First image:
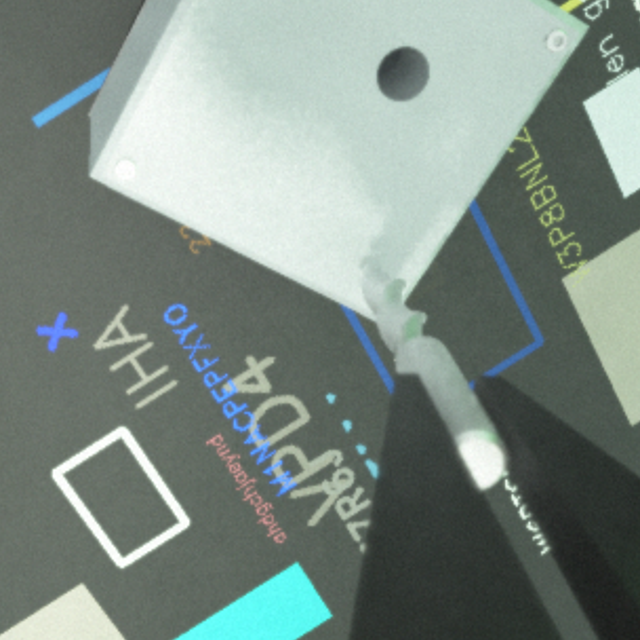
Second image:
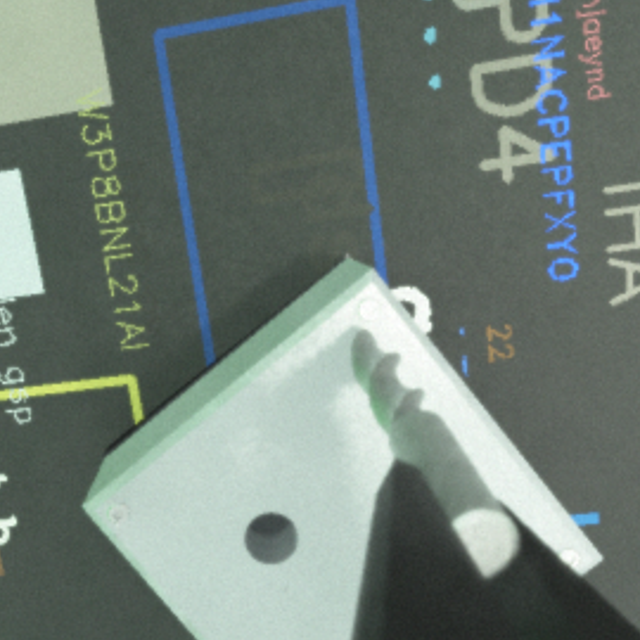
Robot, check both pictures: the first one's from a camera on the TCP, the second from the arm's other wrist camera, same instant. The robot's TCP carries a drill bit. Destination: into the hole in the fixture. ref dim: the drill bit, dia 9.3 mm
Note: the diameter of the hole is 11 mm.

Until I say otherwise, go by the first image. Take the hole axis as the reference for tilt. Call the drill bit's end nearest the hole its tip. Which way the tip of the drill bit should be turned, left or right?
It should be turned to the left.
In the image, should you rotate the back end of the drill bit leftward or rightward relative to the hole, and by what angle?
Rightward, 5°
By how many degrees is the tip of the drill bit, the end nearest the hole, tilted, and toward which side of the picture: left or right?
5° to the right
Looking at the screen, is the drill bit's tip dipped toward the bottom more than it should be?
Yes
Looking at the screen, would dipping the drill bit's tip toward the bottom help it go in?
No
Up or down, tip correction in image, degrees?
Up 7°
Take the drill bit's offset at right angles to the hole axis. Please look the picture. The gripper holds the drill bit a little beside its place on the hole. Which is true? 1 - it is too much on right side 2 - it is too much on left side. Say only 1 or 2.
2
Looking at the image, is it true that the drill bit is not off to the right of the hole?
Yes
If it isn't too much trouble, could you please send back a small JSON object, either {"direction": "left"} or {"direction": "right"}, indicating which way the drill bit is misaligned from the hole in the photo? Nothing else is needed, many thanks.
{"direction": "left"}
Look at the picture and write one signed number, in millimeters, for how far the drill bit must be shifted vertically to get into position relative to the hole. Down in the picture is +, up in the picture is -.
-42.4 mm
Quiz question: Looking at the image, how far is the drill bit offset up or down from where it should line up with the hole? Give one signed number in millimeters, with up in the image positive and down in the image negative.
-42.4 mm
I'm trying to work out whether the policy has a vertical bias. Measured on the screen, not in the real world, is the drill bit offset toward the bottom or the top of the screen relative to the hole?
Bottom
